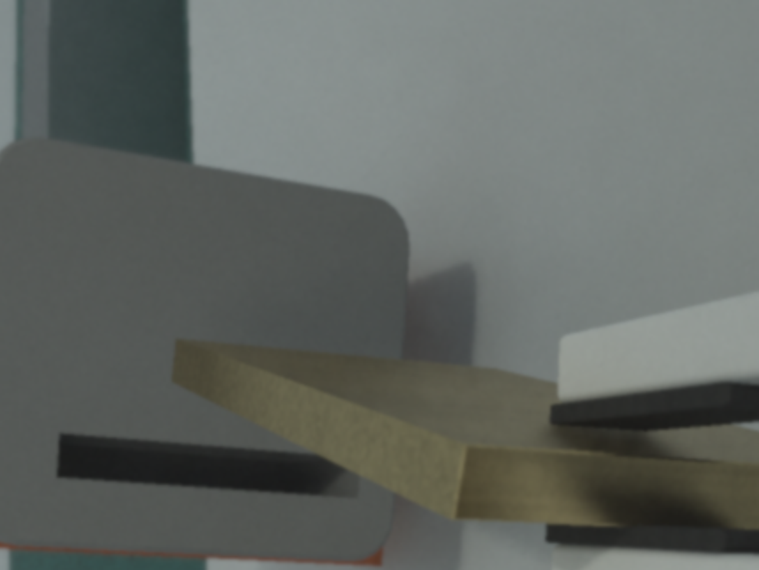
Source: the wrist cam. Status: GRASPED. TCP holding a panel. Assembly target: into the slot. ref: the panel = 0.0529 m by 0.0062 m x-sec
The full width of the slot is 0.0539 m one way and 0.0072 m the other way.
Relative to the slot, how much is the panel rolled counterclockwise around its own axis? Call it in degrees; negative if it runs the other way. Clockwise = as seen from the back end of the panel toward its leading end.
1

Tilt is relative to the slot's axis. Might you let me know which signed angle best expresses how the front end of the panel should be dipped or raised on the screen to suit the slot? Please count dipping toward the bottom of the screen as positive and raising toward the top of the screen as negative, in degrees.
+13°

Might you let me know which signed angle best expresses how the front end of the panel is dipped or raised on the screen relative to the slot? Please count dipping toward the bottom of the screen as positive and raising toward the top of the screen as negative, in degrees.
-13°

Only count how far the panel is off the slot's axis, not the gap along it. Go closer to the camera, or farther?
Closer.

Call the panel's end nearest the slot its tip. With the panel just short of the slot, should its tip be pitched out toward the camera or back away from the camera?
Out toward the camera

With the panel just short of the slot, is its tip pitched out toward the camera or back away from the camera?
Back away from the camera
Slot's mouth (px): (216, 467)
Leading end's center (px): (341, 374)
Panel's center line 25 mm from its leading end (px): (423, 400)
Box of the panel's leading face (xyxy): [170, 338, 495, 407]
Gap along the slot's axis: 25.7 mm
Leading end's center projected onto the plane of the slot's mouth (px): (274, 389)
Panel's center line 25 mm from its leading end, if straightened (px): (427, 355)
